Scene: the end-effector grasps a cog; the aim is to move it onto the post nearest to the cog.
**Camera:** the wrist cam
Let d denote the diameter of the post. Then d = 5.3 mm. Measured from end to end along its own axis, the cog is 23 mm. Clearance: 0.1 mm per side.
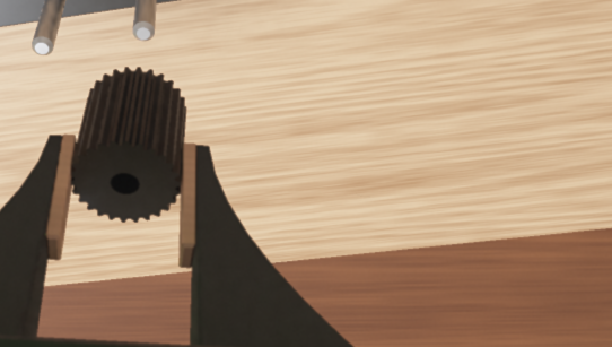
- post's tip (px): (143,33)
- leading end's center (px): (136,107)
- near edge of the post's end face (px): (143,27)
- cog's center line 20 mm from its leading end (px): (126,172)
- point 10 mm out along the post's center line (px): (141,56)
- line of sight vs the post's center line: 31°
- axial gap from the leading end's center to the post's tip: 26.3 mm
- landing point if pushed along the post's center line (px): (142,42)
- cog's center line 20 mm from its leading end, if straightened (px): (131,170)
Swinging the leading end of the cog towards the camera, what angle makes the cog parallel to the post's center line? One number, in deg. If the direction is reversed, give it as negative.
-2
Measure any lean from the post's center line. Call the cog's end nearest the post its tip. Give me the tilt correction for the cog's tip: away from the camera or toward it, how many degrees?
Away from the camera, 2°
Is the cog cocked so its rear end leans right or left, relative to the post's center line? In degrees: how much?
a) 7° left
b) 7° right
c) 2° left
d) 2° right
c
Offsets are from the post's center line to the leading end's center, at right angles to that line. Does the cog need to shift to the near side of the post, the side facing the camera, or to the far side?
near
